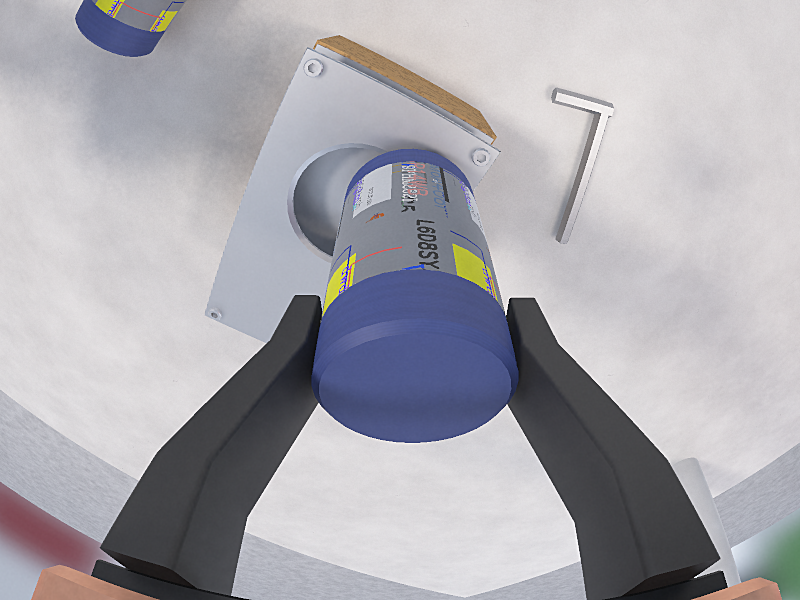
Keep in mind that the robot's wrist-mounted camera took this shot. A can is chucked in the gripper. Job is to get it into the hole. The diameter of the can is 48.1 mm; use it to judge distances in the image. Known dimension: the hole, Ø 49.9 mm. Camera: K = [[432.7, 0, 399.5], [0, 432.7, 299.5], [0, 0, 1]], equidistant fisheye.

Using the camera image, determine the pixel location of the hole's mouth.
(354, 210)
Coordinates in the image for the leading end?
(409, 205)
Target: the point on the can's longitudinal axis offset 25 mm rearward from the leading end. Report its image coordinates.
(410, 244)
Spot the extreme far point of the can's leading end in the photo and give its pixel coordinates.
(399, 252)
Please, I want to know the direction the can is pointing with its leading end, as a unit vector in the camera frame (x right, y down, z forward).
[0.00, -0.68, 0.73]
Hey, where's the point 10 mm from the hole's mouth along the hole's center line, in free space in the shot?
(351, 221)
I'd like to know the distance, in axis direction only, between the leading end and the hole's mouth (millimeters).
3
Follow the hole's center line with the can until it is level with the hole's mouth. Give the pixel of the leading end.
(409, 202)
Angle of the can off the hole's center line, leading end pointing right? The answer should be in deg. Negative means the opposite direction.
-3
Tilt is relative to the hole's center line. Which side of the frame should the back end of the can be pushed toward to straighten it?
Left
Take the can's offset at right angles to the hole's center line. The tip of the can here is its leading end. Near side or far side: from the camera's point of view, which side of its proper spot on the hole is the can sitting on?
Near side
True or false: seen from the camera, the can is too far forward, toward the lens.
True
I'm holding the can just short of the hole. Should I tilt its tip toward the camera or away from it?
Away from the camera.
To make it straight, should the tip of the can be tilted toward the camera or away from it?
The tip should be tilted 6° away from the camera.
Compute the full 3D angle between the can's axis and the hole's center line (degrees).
7
